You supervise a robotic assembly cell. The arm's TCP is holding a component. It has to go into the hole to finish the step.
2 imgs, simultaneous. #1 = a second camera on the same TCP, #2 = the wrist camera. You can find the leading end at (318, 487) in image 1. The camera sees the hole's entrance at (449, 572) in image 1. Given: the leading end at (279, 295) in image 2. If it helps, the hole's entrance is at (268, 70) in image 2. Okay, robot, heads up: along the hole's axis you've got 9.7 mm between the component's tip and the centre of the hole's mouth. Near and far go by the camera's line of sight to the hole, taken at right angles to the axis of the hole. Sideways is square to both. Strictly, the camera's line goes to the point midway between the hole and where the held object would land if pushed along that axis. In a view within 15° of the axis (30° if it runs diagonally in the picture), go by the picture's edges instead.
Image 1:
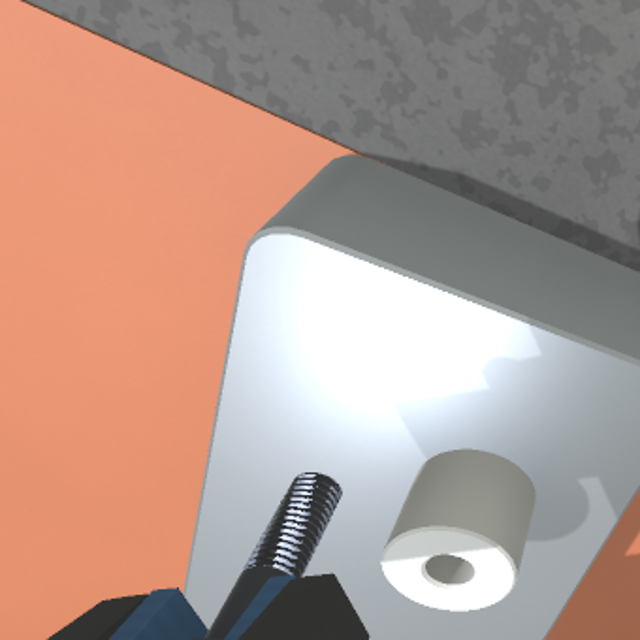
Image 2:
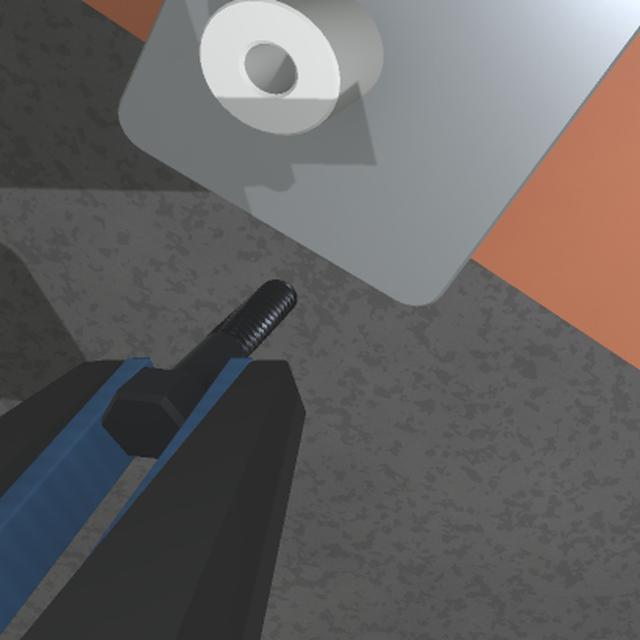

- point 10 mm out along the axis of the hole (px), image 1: (427, 637)
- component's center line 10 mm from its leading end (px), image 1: (276, 566)
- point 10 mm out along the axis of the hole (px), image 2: (219, 91)
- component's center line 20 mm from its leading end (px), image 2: (172, 401)
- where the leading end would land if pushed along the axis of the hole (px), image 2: (315, 256)
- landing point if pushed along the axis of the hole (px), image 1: (352, 426)
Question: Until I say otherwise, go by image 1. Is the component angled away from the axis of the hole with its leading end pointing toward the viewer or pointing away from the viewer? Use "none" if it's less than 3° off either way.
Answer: none
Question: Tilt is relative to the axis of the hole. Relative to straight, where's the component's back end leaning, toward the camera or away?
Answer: It's leaning away from the camera.
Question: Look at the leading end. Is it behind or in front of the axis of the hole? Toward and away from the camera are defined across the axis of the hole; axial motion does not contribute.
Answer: in front
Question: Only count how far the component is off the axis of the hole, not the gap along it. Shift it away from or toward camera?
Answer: Away
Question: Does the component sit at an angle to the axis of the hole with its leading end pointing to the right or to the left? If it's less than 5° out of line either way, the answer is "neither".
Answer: neither
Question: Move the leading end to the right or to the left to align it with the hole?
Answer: right
